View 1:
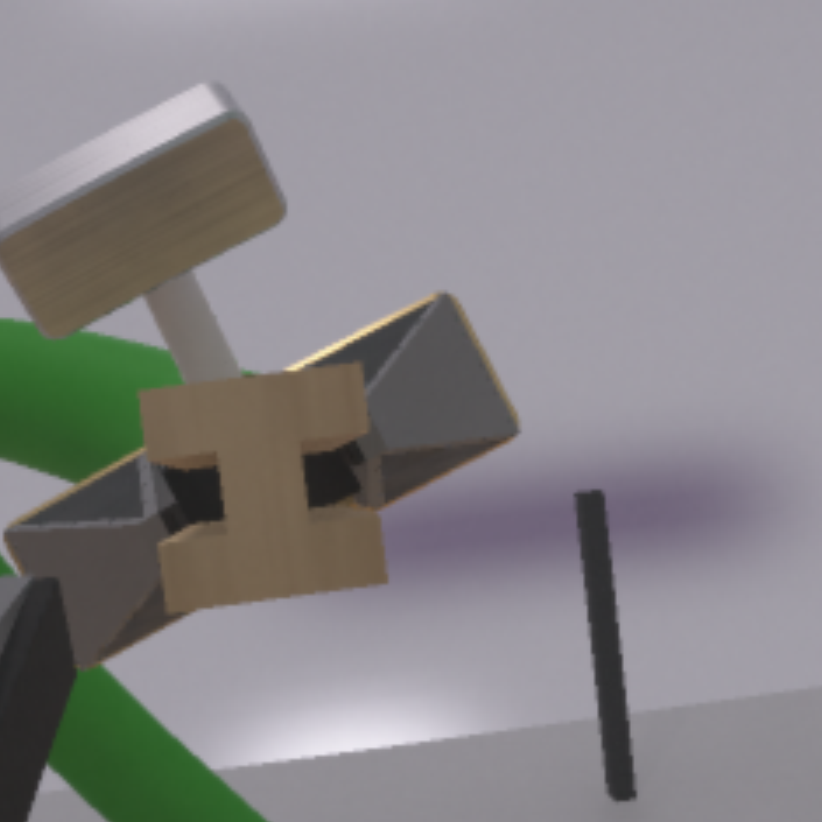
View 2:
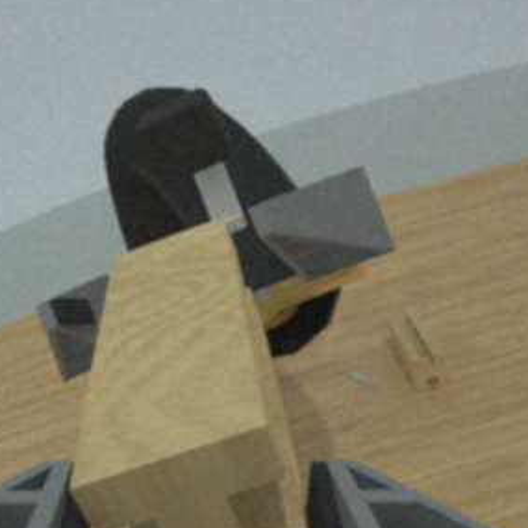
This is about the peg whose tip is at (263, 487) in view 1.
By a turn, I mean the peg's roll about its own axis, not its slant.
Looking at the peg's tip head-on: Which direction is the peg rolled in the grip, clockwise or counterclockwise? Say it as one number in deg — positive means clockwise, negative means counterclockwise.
21

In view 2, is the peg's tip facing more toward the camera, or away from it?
Away

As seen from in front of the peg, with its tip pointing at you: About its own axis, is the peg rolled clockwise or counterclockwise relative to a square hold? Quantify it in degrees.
Clockwise, 21 deg
